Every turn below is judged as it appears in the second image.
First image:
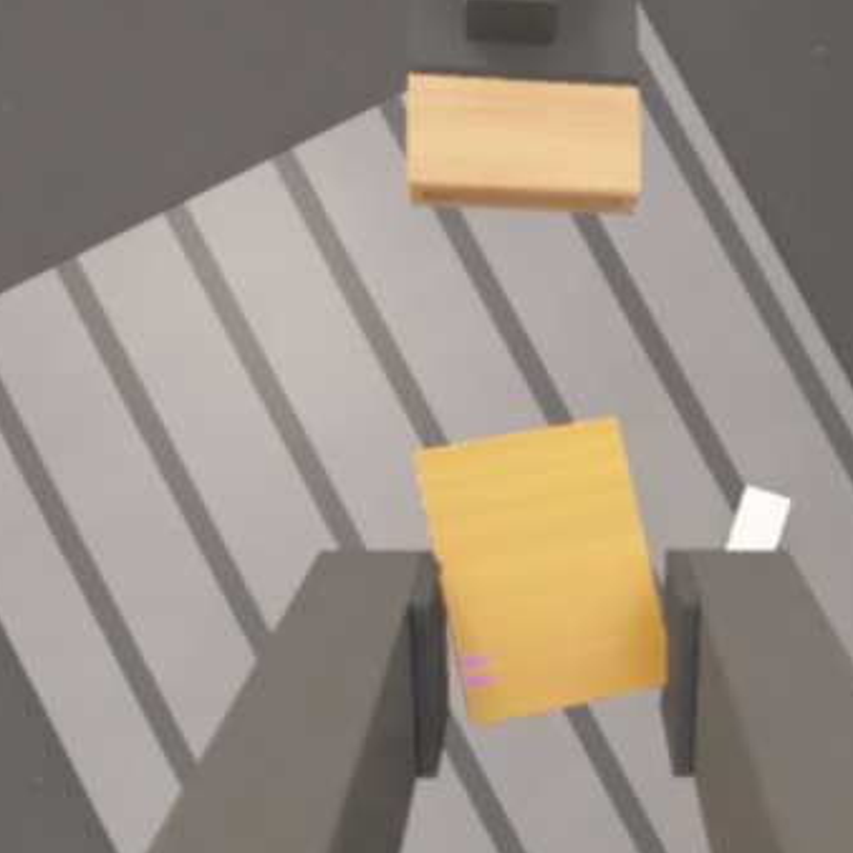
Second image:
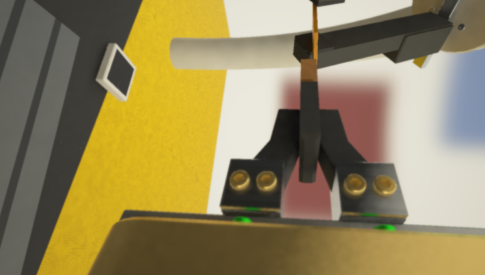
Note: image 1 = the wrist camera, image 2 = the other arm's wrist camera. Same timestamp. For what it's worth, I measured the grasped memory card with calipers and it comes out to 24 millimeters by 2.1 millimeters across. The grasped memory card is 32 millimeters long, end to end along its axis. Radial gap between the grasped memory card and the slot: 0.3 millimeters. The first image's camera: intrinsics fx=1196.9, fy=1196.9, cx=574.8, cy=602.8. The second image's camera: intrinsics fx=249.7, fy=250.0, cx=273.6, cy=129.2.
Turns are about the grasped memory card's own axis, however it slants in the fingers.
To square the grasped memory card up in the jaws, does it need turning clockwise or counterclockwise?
Clockwise
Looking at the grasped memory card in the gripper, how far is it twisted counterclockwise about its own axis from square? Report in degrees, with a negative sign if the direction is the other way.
8
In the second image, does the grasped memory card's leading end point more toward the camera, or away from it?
Toward
